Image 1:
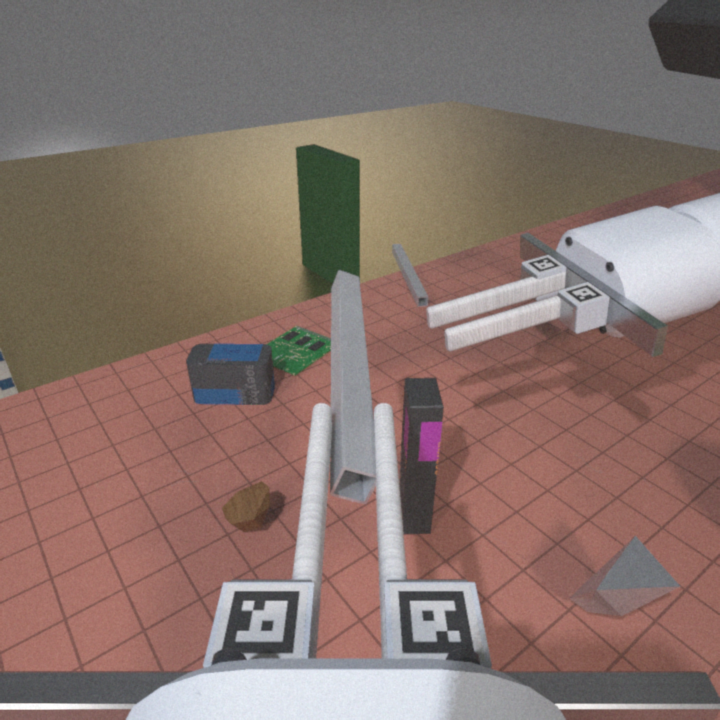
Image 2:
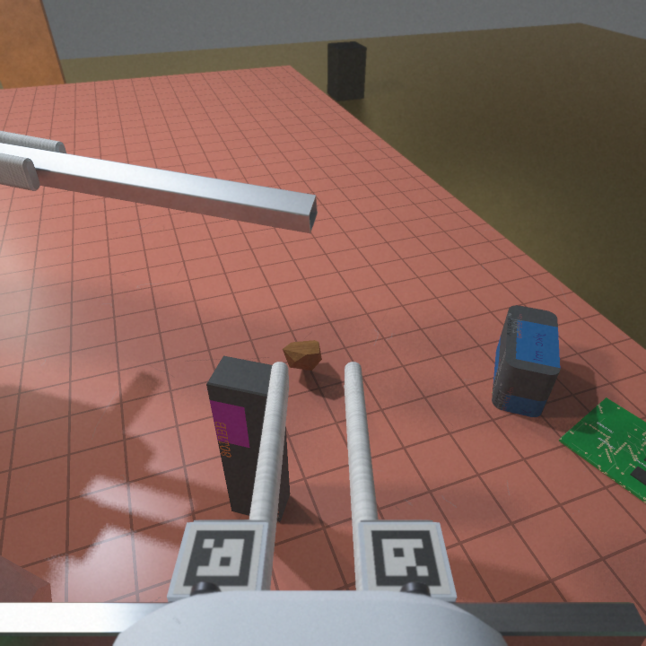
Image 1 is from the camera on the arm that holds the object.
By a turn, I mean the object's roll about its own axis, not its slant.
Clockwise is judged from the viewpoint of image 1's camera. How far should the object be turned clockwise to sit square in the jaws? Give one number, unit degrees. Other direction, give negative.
-21
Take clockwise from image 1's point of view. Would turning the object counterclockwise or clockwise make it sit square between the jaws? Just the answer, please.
Counterclockwise
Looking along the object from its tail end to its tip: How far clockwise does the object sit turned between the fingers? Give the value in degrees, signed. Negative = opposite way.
21
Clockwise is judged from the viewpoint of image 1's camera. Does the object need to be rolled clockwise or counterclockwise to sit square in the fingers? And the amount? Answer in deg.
21° counterclockwise
